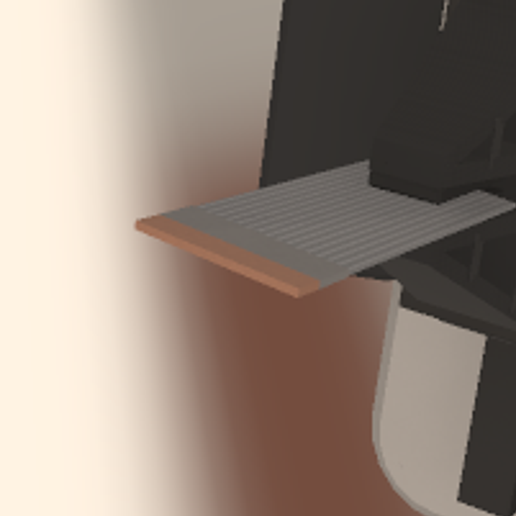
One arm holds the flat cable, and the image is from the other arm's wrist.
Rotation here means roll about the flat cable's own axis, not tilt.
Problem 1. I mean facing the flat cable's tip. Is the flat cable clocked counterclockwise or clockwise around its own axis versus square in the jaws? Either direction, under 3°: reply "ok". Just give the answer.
Clockwise
